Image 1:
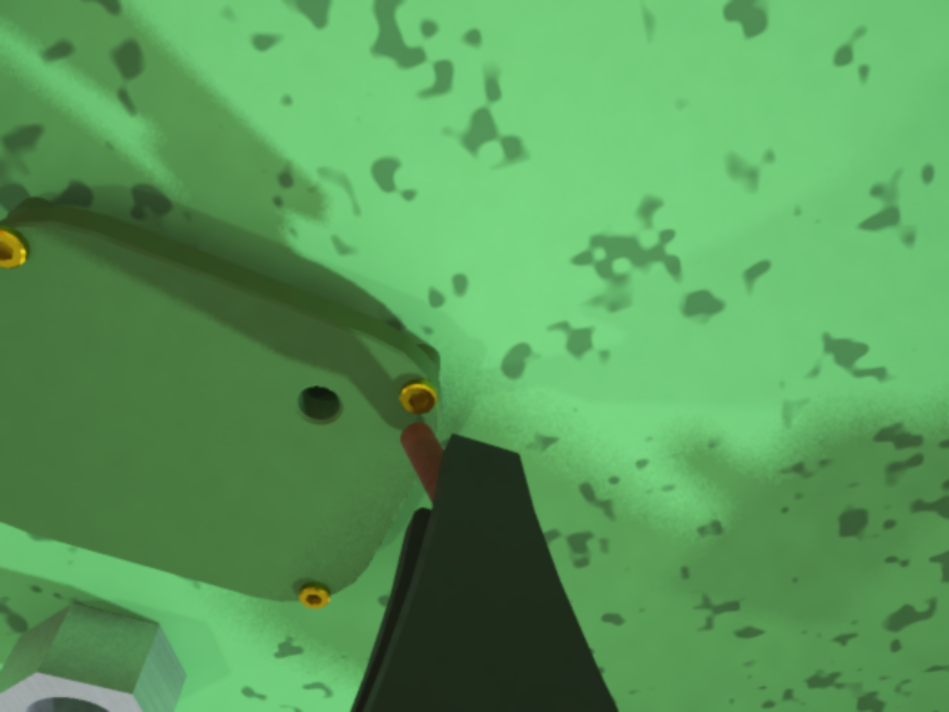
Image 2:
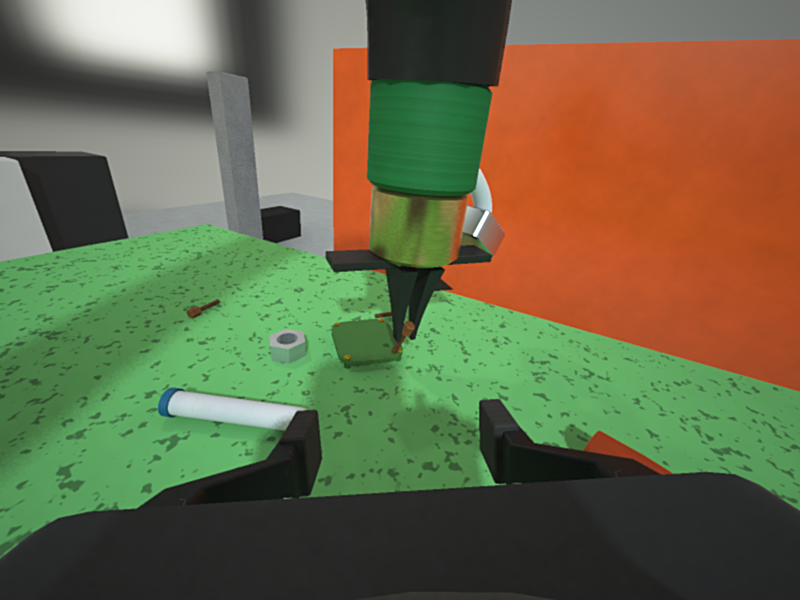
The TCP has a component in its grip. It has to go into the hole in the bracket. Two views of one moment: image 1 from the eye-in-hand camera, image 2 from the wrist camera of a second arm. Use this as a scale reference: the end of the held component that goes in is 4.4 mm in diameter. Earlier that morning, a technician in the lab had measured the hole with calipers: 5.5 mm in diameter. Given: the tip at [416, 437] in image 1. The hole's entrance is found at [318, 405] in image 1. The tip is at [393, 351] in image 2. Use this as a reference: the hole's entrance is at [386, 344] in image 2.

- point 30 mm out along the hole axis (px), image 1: [266, 593]
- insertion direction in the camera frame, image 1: [0.00, -0.56, 0.83]
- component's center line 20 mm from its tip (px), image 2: [404, 334]
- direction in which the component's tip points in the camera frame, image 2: [-0.40, 0.73, 0.55]
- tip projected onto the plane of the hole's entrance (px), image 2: [393, 353]
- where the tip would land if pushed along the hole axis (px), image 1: [417, 427]
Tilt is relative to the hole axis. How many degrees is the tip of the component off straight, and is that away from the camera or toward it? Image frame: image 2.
10°, away from the camera
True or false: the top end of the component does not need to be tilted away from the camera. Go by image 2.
False
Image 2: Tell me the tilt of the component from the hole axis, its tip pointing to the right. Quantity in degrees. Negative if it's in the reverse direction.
-19
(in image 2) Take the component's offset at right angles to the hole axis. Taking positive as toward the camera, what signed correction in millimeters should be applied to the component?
-11.5 mm
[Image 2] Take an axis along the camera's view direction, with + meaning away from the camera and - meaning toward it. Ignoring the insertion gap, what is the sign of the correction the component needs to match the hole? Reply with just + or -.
+
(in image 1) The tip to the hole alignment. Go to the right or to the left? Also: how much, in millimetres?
13.1 mm left
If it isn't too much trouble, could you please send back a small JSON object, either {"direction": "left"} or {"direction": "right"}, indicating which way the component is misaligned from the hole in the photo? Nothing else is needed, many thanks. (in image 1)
{"direction": "right"}
